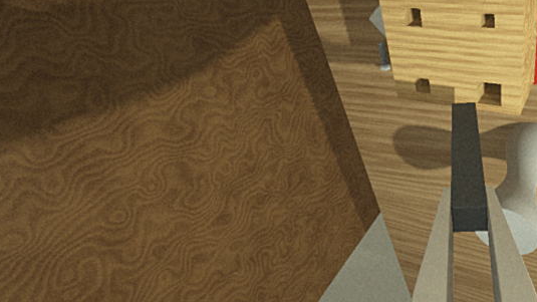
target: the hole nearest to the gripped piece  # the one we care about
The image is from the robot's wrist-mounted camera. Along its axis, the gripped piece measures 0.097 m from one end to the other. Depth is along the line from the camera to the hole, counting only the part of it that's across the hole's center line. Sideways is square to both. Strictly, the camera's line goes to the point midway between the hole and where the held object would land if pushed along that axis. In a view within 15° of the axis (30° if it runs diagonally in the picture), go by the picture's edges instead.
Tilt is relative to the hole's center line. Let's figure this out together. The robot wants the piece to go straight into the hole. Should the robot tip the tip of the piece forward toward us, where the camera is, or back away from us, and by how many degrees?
Forward toward us, 14 degrees.

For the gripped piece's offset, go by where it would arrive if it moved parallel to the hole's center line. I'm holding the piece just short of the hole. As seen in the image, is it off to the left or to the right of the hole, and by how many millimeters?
To the left, 7.8 mm

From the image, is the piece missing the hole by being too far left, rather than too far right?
Yes

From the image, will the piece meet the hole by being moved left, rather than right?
No

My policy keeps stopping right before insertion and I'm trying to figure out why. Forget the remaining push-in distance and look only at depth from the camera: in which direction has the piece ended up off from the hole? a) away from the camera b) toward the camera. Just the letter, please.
a

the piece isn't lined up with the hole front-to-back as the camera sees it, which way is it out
back, away from the camera

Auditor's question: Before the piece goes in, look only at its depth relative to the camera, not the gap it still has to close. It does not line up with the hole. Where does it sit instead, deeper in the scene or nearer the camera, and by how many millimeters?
Deeper in the scene, 9.1 mm

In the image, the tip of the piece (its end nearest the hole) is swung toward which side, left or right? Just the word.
left

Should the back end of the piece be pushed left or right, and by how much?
Left, 17°
